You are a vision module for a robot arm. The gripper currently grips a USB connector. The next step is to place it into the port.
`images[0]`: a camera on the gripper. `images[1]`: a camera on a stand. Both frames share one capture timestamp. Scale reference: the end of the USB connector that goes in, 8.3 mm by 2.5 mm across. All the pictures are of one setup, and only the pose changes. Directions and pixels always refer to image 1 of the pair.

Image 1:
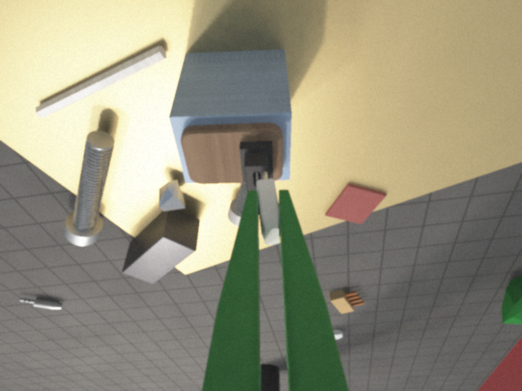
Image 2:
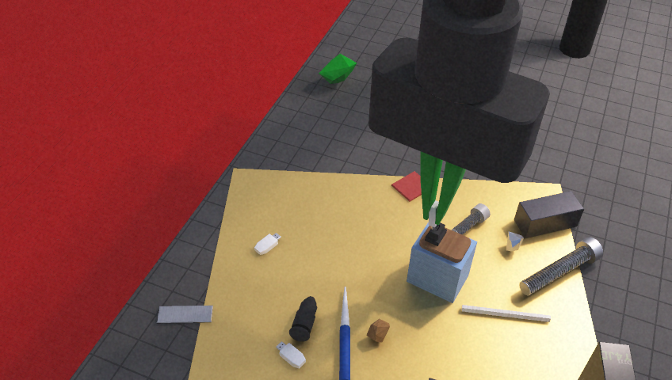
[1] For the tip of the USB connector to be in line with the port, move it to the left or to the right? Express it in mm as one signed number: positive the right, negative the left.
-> -3.0
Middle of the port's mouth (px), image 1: (257, 179)

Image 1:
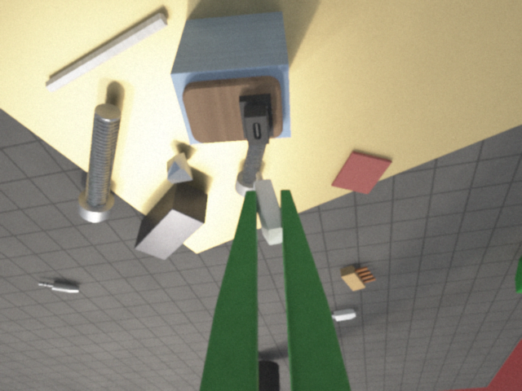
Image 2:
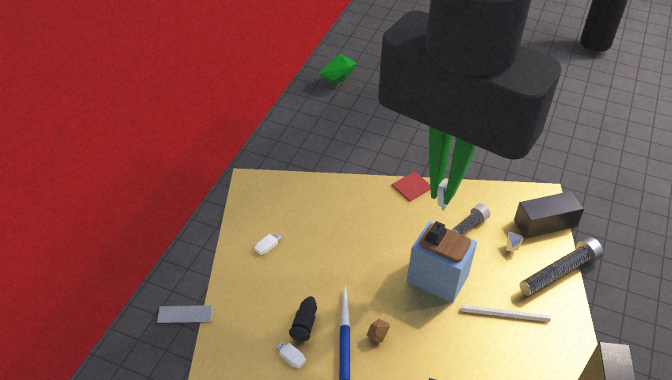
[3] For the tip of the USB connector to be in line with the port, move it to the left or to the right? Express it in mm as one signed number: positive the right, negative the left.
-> -0.7
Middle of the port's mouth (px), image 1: (257, 131)

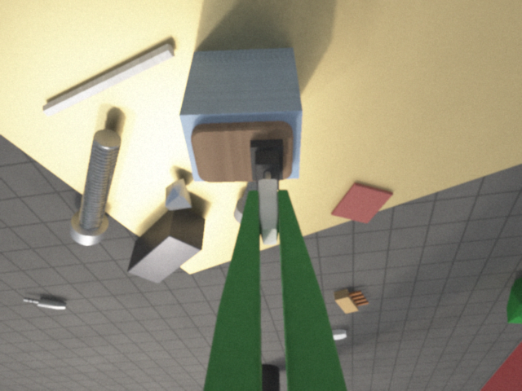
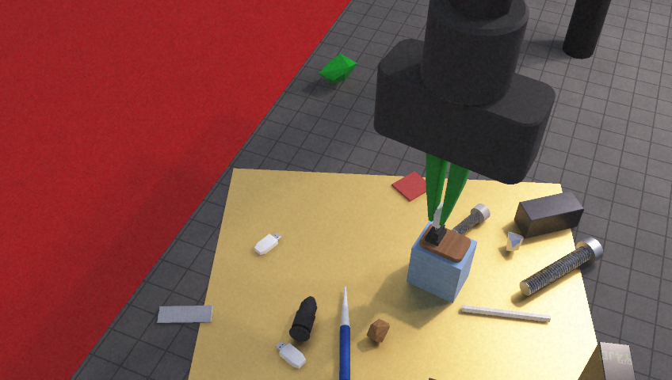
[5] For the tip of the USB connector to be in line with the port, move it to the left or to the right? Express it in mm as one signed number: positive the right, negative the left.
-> 0.0
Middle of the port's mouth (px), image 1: (267, 177)
